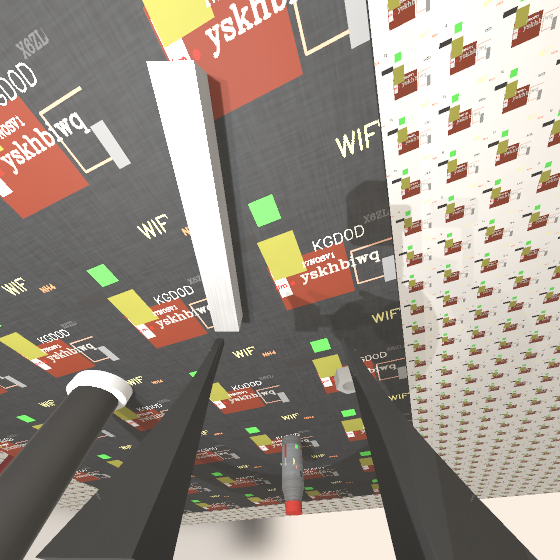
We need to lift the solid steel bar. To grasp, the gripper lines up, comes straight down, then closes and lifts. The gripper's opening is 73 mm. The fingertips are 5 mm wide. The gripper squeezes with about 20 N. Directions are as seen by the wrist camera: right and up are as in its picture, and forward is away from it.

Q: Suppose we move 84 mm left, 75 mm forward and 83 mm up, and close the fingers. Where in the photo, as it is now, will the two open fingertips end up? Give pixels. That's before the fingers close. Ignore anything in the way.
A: [158, 234] and [233, 233]

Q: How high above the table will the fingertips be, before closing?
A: 9 mm

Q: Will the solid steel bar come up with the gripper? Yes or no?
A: Yes

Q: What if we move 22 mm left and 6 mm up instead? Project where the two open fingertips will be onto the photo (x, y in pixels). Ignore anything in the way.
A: [188, 330] and [305, 330]

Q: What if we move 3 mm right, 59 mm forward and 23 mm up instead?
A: [244, 295] and [325, 295]

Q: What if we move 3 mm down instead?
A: [224, 345] and [341, 344]

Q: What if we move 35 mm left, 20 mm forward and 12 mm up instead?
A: [183, 315] and [284, 315]

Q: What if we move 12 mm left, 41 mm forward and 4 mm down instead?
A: [223, 331] and [312, 331]

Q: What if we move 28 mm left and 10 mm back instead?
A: [171, 345] and [298, 345]

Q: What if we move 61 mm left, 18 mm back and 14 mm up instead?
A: [102, 323] and [238, 322]

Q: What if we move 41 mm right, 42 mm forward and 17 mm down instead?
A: [287, 346] and [376, 345]
